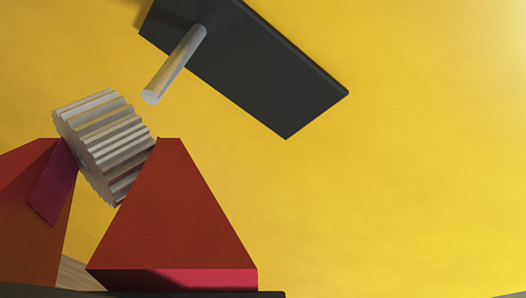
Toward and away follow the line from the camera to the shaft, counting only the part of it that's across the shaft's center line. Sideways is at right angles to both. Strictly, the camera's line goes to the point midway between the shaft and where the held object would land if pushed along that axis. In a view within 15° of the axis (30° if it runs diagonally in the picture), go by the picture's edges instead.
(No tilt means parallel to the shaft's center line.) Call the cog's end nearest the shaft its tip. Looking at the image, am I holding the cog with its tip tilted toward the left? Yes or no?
No

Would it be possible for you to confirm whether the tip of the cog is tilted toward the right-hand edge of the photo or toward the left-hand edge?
It is tilted toward the right-hand edge.

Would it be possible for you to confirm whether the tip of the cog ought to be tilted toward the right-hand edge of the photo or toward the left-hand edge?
It ought to be tilted toward the left-hand edge.

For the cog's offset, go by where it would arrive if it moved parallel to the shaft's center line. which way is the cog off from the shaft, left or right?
right
